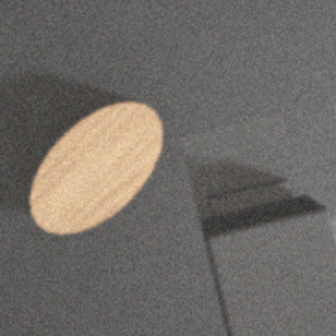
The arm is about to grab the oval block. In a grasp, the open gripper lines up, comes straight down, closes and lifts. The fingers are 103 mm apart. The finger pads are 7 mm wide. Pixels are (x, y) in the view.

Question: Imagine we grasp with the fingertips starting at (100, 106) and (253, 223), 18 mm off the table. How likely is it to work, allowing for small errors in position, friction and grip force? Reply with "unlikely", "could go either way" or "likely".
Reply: unlikely
